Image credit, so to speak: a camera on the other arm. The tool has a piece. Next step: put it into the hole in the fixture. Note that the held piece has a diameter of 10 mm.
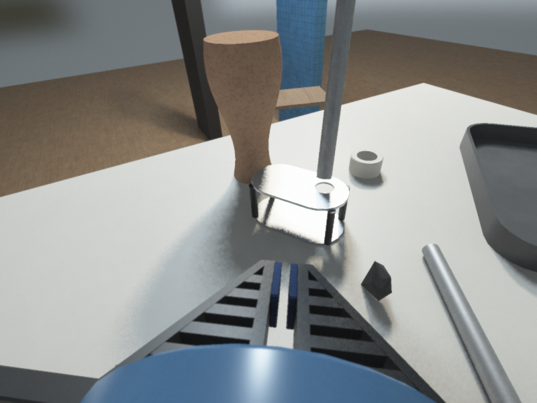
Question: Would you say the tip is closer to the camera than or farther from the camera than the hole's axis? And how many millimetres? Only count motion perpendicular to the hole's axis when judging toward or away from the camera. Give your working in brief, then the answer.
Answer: Tip at [323, 177], hole at [324, 187]
Gap along the axis ≈ 6.3 mm
Pushed straight in, it lands at [323, 185]
Its miss has a component of 1.8 px farther from the camera
Scale that way ≈ 0.89 px/mm
Offset = 1.8 / 0.89 = 2.0 mm
Answer: Farther, 2.0 mm
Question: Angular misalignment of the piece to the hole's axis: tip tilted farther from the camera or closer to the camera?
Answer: Closer
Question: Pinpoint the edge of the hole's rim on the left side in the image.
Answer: [314, 186]
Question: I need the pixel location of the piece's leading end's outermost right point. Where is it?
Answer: [331, 178]
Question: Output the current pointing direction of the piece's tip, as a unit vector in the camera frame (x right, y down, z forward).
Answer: [-0.05, 0.94, 0.35]
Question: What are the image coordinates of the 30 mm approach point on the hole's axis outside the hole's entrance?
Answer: [328, 146]
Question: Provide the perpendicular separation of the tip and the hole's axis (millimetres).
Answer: 2.2 mm
